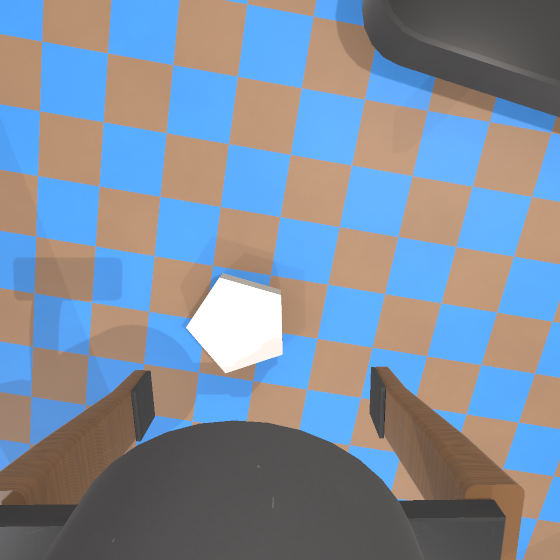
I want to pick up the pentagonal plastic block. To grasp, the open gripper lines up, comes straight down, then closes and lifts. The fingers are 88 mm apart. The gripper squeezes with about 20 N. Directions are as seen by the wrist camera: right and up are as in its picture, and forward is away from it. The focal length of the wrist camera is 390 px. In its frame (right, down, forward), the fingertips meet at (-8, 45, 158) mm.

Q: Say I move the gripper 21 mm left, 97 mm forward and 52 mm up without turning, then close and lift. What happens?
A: It slips out as the fingers close.

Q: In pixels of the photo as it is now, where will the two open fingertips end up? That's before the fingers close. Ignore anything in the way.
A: (168, 271) and (302, 269)

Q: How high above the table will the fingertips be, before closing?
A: 3 mm

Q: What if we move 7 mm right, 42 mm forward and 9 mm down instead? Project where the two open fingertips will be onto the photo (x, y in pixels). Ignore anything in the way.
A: (194, 387) and (365, 385)

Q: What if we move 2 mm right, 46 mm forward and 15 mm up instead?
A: (186, 339) and (354, 336)

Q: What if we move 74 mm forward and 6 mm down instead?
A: (193, 367) and (341, 364)

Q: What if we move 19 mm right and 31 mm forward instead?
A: (214, 374) and (395, 371)
